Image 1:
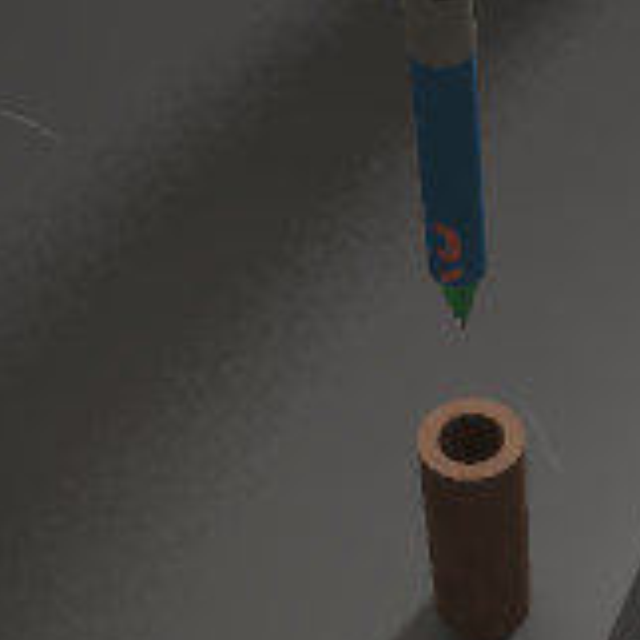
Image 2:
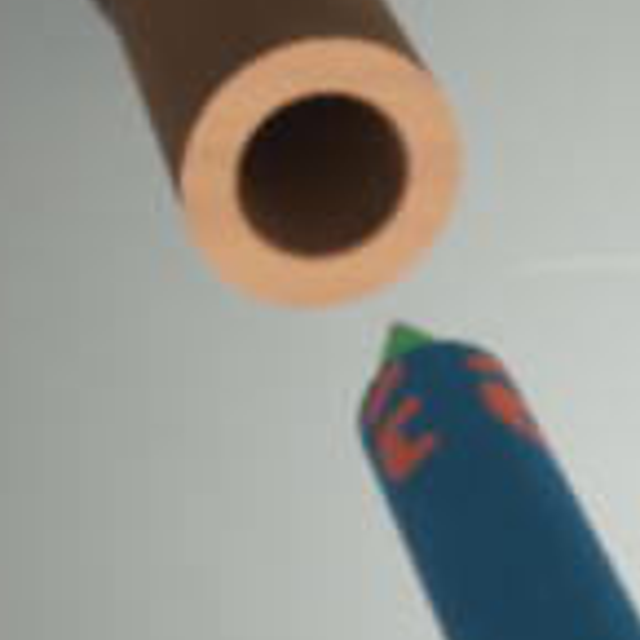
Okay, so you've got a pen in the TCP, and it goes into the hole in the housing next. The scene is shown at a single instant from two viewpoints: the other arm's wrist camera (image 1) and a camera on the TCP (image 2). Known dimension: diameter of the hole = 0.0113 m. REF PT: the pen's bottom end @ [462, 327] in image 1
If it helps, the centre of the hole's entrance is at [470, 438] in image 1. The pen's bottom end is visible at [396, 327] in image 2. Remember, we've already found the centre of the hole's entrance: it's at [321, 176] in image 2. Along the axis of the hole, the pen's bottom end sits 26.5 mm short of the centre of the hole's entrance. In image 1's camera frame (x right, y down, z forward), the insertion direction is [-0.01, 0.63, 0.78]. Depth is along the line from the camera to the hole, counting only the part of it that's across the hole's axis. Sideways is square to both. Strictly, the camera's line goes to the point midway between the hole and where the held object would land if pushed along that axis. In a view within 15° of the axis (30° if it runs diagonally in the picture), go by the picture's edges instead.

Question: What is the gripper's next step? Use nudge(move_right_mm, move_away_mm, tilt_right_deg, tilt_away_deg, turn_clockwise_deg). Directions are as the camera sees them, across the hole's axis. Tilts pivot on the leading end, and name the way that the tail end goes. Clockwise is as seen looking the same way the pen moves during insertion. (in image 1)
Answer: nudge(0.0, -0.1, 0, 0, 0)
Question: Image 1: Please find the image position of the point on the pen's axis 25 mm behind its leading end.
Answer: [453, 206]
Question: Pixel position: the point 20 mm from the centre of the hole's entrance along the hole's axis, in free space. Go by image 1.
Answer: [464, 356]
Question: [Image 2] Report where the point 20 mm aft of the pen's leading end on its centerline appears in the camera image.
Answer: [463, 467]
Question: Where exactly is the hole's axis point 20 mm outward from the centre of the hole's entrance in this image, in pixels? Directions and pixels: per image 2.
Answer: [374, 287]
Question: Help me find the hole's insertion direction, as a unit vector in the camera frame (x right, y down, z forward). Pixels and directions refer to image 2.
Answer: [-0.01, -0.52, 0.85]
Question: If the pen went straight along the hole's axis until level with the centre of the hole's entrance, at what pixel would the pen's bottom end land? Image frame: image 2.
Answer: [323, 176]
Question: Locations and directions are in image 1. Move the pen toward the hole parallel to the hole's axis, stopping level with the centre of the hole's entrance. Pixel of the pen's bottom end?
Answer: [470, 437]
